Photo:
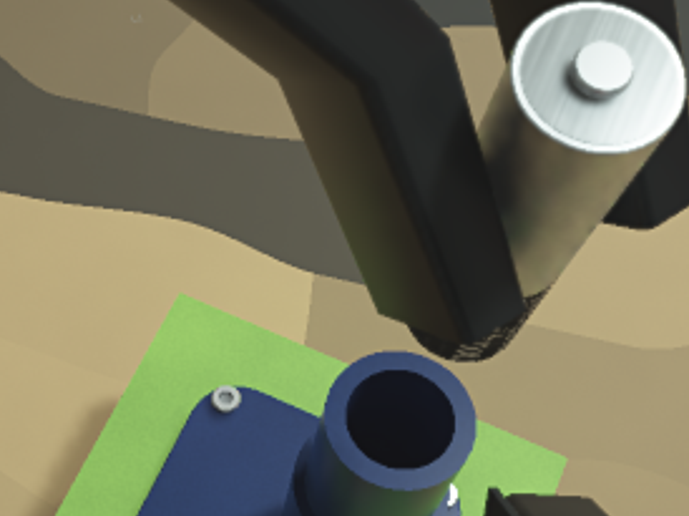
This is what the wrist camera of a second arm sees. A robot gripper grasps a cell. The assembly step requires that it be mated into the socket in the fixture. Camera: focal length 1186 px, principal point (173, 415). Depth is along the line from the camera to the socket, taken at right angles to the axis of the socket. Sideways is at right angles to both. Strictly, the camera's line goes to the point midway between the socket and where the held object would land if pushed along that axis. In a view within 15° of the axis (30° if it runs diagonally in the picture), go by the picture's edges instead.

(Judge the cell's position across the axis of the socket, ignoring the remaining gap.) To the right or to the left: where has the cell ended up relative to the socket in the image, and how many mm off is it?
To the right, 1.3 mm
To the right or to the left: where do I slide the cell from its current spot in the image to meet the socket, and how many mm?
To the left, 1.3 mm
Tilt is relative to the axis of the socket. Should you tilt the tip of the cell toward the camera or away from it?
toward
